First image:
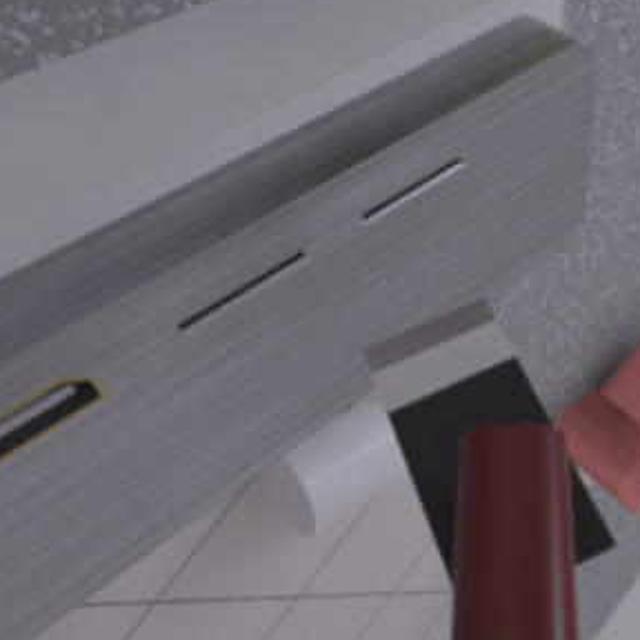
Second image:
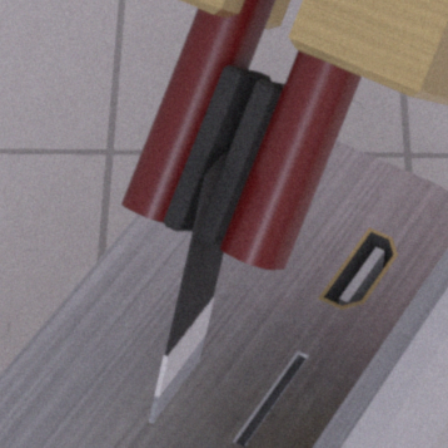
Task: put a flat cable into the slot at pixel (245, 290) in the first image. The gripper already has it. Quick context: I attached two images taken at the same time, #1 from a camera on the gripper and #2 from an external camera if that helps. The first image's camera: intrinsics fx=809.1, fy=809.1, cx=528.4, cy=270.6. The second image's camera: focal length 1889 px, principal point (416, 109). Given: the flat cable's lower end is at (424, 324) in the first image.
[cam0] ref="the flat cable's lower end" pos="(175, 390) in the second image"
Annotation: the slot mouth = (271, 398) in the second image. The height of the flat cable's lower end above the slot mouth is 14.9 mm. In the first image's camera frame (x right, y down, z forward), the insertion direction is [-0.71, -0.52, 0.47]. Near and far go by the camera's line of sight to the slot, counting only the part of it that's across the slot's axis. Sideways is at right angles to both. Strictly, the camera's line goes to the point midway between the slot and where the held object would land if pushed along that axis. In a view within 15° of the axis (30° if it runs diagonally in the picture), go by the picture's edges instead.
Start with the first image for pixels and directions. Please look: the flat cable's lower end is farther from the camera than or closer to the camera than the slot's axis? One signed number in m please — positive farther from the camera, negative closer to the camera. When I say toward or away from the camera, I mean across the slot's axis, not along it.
0.0110
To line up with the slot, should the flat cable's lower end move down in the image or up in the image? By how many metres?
down, 0.0112 m
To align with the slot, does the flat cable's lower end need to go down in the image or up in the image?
down
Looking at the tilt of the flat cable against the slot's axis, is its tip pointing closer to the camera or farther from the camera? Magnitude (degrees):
farther, 9°
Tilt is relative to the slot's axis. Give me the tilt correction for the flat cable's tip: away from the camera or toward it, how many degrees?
Toward the camera, 9°
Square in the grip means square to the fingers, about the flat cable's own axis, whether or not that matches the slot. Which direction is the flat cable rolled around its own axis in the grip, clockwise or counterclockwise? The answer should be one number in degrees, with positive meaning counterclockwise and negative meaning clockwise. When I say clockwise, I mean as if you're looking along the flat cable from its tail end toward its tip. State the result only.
9
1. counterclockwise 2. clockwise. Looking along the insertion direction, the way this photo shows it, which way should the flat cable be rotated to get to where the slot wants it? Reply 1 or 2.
2
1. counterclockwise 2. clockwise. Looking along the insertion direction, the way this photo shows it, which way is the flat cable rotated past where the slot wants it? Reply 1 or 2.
1
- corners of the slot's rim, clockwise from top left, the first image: (178, 326), (304, 250), (306, 258), (182, 333)
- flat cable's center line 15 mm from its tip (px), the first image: (467, 418)
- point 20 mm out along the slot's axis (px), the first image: (347, 388)
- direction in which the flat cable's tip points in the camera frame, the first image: [-0.40, -0.67, 0.63]
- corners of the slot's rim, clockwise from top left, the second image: (298, 353), (306, 356), (243, 445), (235, 441)
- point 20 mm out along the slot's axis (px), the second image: (274, 306)
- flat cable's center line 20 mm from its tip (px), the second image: (205, 256)
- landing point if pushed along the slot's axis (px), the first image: (351, 263)
